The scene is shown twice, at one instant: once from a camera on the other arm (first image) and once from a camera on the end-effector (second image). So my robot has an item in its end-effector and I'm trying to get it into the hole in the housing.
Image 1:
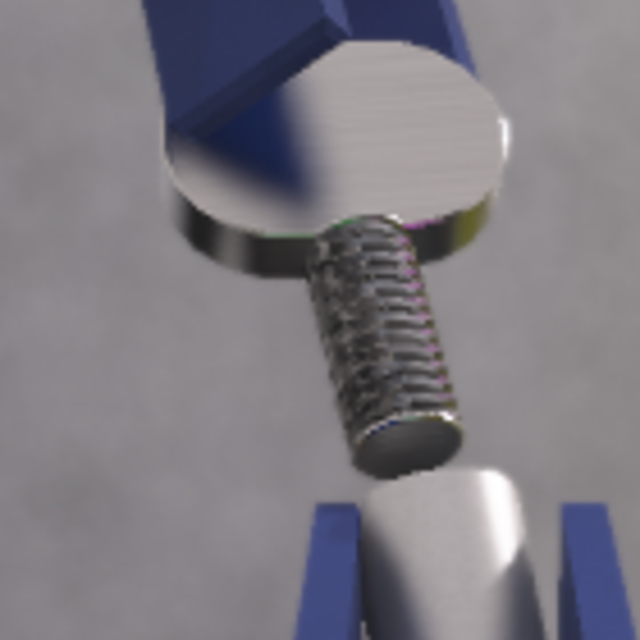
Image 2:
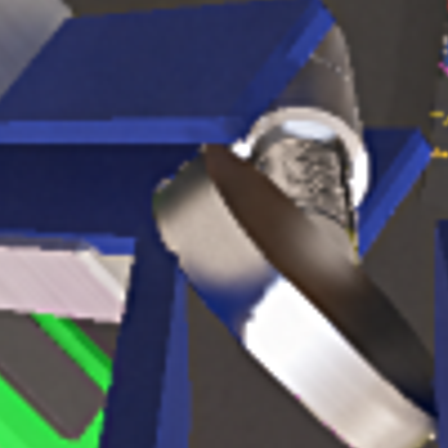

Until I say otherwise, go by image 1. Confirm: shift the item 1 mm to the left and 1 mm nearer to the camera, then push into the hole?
No. That move goes the wrong way. Tilt the item's back end 4.0° to the right, pivoting on its tip. Move the item 1 mm to the right and 1 mm nearer to the camera. Then slide it straight in.
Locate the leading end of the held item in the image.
[408, 450]
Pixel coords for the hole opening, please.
[434, 511]
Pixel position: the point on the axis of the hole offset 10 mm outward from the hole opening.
[415, 406]
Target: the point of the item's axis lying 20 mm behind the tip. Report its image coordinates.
[358, 256]
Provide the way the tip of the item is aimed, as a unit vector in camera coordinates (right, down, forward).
[0.22, 0.87, -0.44]
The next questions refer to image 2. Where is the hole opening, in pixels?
[298, 172]
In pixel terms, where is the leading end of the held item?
[301, 183]
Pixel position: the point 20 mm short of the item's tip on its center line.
[304, 256]
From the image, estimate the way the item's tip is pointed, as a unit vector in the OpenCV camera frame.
[-0.03, -0.39, 0.92]
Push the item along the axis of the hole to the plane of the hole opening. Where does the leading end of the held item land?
[298, 159]
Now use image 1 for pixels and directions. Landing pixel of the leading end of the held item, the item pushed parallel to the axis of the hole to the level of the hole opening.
[420, 518]
